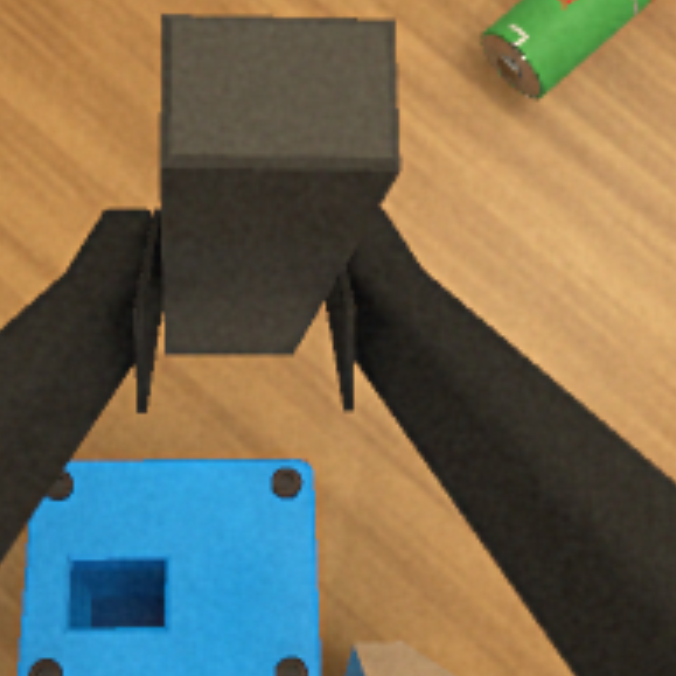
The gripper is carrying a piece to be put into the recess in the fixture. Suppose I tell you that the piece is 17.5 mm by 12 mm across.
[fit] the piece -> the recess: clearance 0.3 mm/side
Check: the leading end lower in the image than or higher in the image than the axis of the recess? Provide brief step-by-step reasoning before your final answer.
Leading end at (228, 313), recess at (116, 592)
Gap along the axis ≈ 82.7 mm
Pushed straight in, it lands at (234, 482)
Its miss has a component of 109.1 px toward the top of the picture
Scale that way ≈ 5.19 px/mm
Offset = 109.1 / 5.19 = 21.0 mm
Answer: higher
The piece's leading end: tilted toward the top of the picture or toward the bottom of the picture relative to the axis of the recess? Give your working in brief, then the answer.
Leading end at (228, 313)
50 mm back along its center line: (251, 215)
If it were straight, that would be at (221, 116)
The difference has a component of 92.1 px toward the bottom of the picture
At about 8.52 px/mm, that's 92.1 / 8.52 = 10.8 mm
Its back end leans asin(10.8 / 50) = 12° that way, so its leading end points toward the top of the picture
Answer: up
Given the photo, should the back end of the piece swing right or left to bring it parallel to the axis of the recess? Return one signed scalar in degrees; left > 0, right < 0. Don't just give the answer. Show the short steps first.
Leading end at (228, 313)
50 mm back along its center line: (251, 215)
If it were straight, that would be at (221, 116)
The difference has a component of 29.6 px right
At about 9.89 px/mm, that's 29.6 / 9.89 = 3.0 mm
Its back end leans asin(3.0 / 50) = 3° that way, so its leading end points left
Answer: 3
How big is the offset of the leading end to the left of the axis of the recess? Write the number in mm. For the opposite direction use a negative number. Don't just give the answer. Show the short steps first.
Leading end at (228, 313), recess at (116, 592)
Gap along the axis ≈ 82.7 mm
Pushed straight in, it lands at (234, 482)
Its miss has a component of 115.5 px right
Scale that way ≈ 5.17 px/mm
Offset = 115.5 / 5.17 = 22.3 mm
Answer: -22.3
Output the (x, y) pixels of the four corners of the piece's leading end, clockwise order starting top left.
(171, 275), (285, 277), (286, 351), (170, 350)
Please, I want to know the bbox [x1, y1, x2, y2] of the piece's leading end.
[170, 275, 286, 351]
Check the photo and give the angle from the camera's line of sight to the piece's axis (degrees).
12°
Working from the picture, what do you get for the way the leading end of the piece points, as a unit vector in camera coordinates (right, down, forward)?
[-0.05, 0.27, 0.96]
